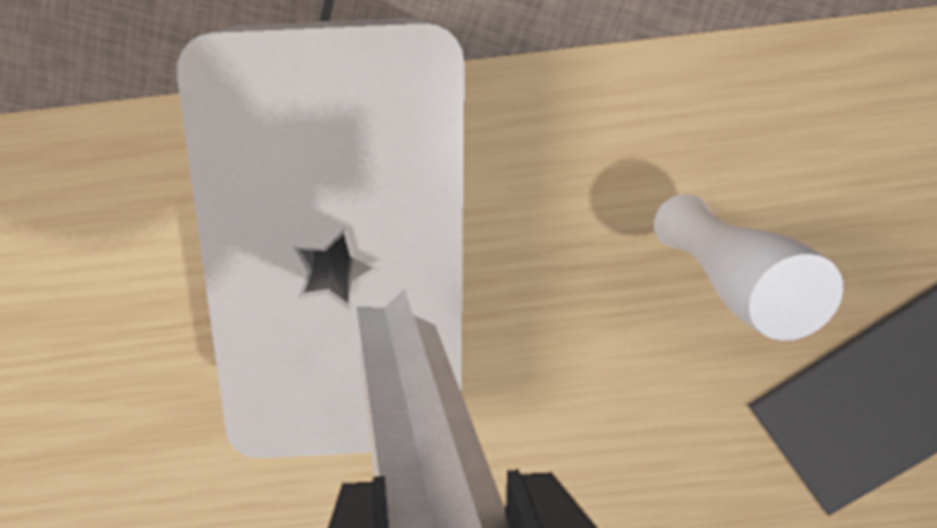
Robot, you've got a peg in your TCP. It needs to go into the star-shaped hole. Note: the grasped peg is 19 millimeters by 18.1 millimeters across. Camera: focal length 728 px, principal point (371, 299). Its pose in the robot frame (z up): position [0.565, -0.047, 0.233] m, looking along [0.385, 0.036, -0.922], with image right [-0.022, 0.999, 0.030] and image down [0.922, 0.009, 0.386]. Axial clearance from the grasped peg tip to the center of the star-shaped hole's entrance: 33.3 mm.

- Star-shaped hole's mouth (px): (333, 271)
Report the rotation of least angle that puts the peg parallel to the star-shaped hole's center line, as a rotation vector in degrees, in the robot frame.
[2, 1, 0]
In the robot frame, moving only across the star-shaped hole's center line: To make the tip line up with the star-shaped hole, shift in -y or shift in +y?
-y
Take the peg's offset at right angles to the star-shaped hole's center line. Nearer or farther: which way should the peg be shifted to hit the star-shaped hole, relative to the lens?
Nearer
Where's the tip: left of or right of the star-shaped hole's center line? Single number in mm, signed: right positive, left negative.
14
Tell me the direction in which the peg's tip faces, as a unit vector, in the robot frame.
[0.02, -0.04, -1.00]
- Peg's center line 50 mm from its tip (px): (421, 449)
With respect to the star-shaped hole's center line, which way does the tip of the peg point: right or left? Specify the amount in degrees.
Left, 2°
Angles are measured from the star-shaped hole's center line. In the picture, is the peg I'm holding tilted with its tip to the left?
Yes
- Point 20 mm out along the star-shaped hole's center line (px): (332, 299)
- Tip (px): (392, 327)
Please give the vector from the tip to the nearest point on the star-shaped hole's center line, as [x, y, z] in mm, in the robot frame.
[-1.3, -14.0, 0.0]
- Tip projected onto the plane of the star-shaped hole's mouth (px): (385, 276)
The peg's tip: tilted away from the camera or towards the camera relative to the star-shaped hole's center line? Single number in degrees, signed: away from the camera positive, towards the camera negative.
1
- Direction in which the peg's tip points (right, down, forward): [-0.07, -0.37, 0.93]
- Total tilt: 3°
